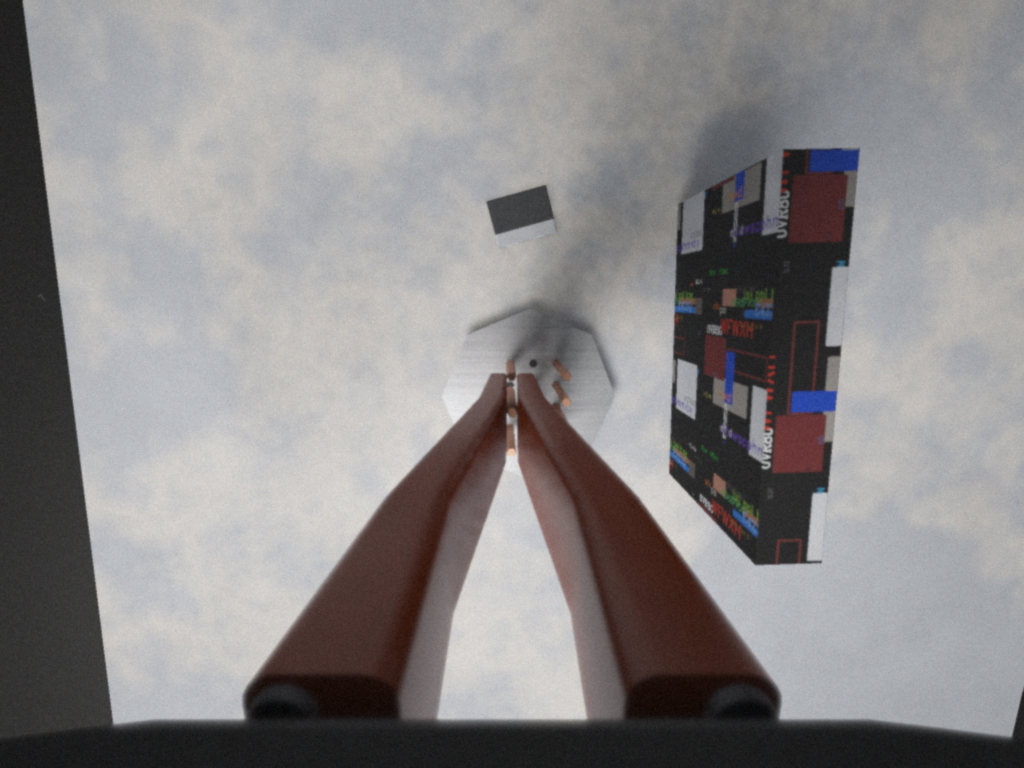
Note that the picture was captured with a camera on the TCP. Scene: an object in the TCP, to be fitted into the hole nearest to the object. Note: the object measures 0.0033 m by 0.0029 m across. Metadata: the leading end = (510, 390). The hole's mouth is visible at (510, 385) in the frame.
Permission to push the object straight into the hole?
Yes. It's lined up and straight, so push it straight in.

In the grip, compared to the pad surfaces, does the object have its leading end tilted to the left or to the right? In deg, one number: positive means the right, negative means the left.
-1

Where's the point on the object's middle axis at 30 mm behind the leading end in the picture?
(511, 408)

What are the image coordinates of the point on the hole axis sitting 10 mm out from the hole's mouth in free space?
(510, 389)

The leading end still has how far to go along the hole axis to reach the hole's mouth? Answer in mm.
Unclear when looking along the axis: about 7 to 28 mm. A look from the side would settle it.

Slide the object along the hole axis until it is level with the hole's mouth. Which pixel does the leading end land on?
(509, 385)

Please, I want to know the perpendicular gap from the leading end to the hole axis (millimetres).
0.1 mm
